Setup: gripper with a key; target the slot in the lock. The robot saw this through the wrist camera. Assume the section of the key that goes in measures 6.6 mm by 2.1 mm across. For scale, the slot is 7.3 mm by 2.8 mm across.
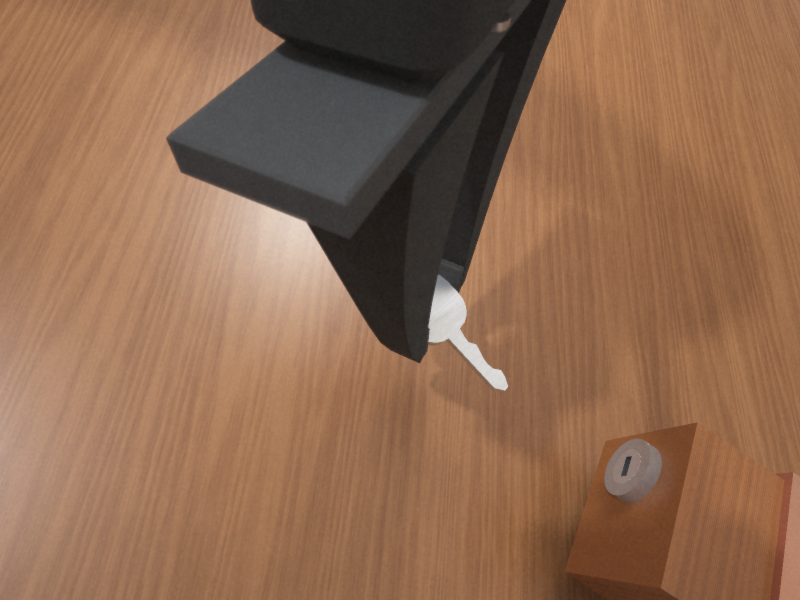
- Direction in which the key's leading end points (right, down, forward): [0.67, 0.73, -0.11]
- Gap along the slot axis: 48.7 mm
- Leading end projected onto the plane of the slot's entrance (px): [625, 468]
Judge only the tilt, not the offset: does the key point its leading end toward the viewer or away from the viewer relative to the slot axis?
Toward
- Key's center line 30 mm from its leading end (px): [442, 322]
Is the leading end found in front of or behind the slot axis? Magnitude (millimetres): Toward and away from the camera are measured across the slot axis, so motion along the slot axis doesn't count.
In front, 0.5 mm
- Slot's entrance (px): [626, 466]
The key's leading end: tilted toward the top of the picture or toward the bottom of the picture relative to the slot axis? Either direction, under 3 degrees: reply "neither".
Down
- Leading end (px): [505, 389]
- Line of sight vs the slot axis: 58.6 degrees
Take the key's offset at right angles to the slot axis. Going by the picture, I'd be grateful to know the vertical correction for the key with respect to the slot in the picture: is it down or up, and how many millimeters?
Up, 0.8 mm
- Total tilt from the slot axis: 16.3 degrees
